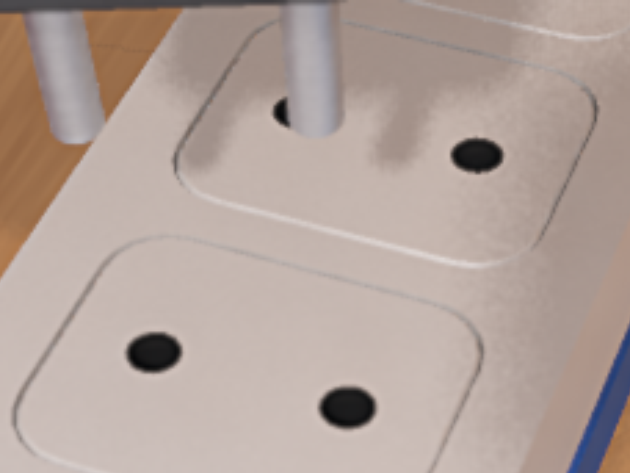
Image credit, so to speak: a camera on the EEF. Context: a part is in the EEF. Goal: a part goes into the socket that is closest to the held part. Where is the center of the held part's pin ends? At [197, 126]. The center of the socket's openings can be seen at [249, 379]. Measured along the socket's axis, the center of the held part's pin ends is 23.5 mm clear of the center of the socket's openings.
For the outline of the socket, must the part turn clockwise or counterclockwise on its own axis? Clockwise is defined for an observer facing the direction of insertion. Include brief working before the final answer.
Across its leading end, its midline runs from [53, 129] to [343, 122]
Matched to the socket, that would run from [66, 95] to [333, 158]
So it's rolled about 19° counterclockwise
Final answer: clockwise

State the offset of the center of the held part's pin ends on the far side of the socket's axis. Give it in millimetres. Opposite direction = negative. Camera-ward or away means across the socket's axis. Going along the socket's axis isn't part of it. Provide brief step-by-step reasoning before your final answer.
Leading end at [197, 126], socket at [249, 379]
Gap along the axis ≈ 23.5 mm
Pushed straight in, it lands at [215, 346]
Its miss has a component of 35.3 px away from the camera
Scale that way ≈ 8.1 px/mm
Offset = 35.3 / 8.1 = 4.4 mm
Final answer: +4.4

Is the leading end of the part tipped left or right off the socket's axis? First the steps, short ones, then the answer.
Leading end at [197, 126]
10 mm back along its center line: [180, 16]
If it were straight, that would be at [187, 9]
The difference has a component of 7.2 px left
At about 13.58 px/mm, that's 7.2 / 13.58 = 0.5 mm
Its back end leans asin(0.5 / 10) = 3° that way, so its leading end points right
Final answer: right

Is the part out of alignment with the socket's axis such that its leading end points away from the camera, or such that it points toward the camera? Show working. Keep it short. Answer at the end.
Leading end at [197, 126]
10 mm back along its center line: [180, 16]
If it were straight, that would be at [187, 9]
The difference has a component of 6.2 px toward the camera
At about 8.59 px/mm, that's 6.2 / 8.59 = 0.7 mm
Its back end leans asin(0.7 / 10) = 4° that way, so its leading end points away from the camera
Final answer: away

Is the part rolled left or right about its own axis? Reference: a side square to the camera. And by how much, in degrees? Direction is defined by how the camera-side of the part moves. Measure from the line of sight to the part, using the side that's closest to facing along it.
10° left

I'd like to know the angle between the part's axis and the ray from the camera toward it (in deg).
48
